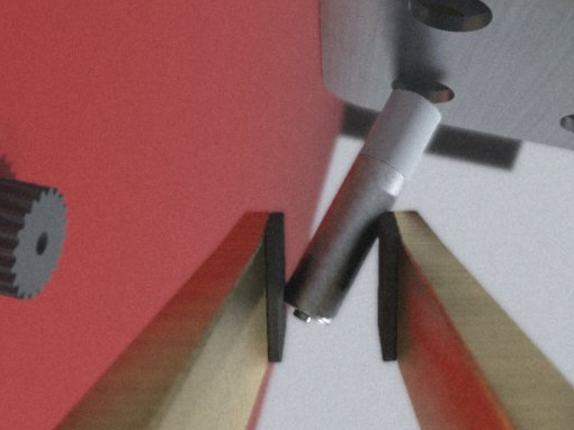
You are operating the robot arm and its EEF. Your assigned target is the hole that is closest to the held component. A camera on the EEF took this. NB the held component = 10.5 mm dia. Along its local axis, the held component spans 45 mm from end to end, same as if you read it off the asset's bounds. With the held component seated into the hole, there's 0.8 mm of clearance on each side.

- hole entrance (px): (422, 90)
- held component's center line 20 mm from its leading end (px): (367, 195)
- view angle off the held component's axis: 69°
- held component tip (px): (416, 104)
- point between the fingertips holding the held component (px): (331, 269)
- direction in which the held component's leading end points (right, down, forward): [0.47, -0.86, 0.19]
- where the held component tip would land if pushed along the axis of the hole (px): (419, 91)
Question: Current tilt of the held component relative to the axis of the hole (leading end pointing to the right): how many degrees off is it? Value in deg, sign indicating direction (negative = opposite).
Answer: 16
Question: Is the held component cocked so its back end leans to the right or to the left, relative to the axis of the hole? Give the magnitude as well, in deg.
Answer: 16° left
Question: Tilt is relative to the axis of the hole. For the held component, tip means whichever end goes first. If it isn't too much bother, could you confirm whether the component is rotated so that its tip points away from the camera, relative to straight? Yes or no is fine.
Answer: Yes
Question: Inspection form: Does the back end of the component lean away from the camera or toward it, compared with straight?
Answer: The back end leans 2° toward the camera.
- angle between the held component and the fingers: 66°
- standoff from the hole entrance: 0.25 cm
